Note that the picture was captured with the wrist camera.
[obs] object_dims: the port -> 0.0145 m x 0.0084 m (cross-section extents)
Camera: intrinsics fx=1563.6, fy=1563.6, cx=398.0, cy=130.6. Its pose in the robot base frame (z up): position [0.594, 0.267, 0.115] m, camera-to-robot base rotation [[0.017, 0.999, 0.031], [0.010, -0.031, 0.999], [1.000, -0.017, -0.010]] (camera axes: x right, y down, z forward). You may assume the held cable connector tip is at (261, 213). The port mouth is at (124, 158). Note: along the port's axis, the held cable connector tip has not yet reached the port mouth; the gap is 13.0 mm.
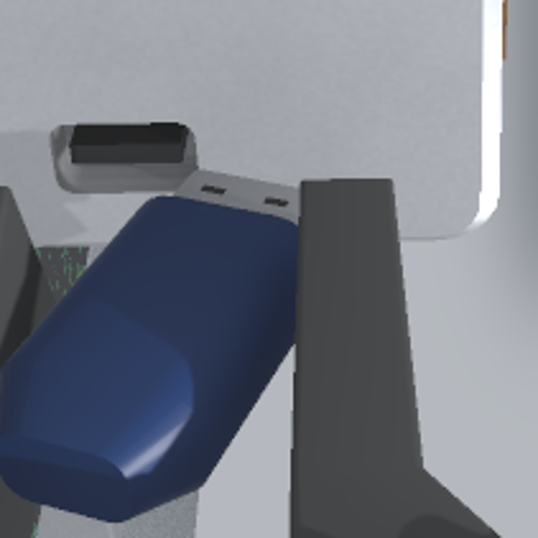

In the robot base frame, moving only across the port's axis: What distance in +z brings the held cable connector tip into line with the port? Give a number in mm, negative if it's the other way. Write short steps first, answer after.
Move right ≈ -13.7 mm, along [0.21, 0.13, 0.97]
Move away from the camera ≈ 6.0 mm, along [0.82, 0.51, -0.24]
z: -13.7 × 0.97 + 6.0 × -0.24 = -14.7 mm
Answer: -14.7

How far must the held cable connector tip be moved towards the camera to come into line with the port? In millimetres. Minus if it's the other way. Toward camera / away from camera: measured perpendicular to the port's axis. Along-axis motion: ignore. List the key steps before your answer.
Tip at (261, 213), port at (124, 158)
Gap along the axis ≈ 13.0 mm
Pushed straight in, it lands at (270, 135)
Its miss has a component of 49.6 px towards the camera
Scale that way ≈ 8.25 px/mm
Offset = 49.6 / 8.25 = 6.0 mm
Answer: -6.0

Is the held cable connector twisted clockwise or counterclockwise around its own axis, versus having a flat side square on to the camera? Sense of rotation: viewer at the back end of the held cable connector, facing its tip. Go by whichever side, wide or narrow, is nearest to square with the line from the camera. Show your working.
Across its tip, its midline runs from (192, 200) to (331, 227)
Square to the camera, that would run from (200, 168) to (321, 258)
So it's rolled about 33° counterclockwise
Answer: Counterclockwise

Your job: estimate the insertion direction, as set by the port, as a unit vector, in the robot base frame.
[-0.53, 0.85, 0.00]

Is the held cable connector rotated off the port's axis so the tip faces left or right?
Right

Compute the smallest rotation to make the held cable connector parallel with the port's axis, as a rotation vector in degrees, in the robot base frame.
[-17, -10, 1]

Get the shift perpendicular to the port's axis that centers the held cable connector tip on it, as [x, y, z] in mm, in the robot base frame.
[2.1, 1.3, -14.8]

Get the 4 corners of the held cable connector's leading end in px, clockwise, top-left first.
(189, 165), (329, 191), (332, 262), (196, 234)

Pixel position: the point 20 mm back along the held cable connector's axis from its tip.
(161, 347)

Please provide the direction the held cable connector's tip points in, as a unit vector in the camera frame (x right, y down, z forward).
[0.34, -0.51, 0.79]

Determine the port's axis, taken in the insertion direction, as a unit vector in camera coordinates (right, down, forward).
[0.00, -0.55, 0.83]
